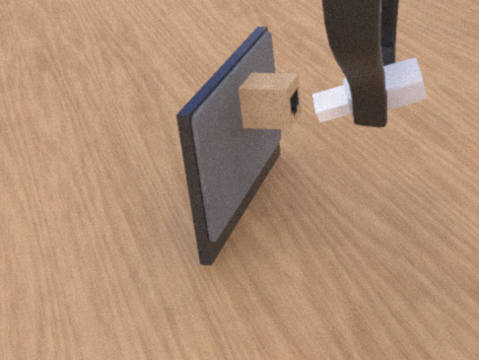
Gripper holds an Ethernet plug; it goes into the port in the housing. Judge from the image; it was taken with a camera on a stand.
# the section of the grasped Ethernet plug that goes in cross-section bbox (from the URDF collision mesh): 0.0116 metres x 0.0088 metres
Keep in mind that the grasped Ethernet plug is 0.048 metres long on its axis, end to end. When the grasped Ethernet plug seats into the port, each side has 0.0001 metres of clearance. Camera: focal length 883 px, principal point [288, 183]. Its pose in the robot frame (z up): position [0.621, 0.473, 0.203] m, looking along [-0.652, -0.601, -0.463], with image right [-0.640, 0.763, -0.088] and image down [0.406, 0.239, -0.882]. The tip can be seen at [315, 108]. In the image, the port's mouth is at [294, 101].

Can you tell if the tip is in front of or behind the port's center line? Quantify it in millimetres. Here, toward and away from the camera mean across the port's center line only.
8.4 mm in front
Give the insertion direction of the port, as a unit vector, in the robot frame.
[0.42, -0.91, 0.00]
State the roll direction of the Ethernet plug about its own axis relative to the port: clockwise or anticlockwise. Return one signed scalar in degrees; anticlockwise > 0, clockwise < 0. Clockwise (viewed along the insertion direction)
25
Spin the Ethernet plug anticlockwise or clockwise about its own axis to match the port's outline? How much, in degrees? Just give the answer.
25 degrees clockwise
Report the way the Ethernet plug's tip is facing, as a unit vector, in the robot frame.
[0.62, -0.75, -0.22]
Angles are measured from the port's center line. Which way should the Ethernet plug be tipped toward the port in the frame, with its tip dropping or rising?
rising
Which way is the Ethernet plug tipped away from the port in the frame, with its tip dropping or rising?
dropping
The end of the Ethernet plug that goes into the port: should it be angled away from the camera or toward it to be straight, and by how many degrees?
Away from the camera, 9°
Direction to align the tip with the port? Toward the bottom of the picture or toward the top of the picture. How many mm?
3.0 mm up
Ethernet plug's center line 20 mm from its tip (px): [359, 95]
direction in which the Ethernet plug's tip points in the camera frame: [-0.95, 0.26, 0.15]
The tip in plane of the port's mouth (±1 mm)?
no
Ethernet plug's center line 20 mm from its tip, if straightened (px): [360, 109]
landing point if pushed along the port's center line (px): [289, 107]
